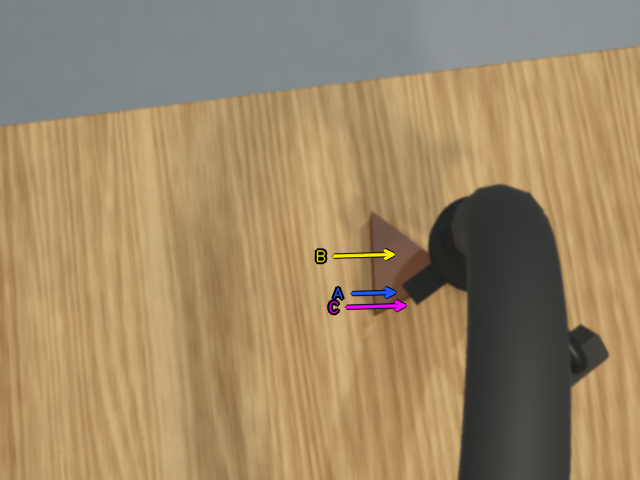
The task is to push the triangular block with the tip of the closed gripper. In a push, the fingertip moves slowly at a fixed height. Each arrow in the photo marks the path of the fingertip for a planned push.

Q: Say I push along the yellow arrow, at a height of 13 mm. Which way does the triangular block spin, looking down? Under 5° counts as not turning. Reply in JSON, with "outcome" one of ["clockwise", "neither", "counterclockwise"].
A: {"outcome": "clockwise"}
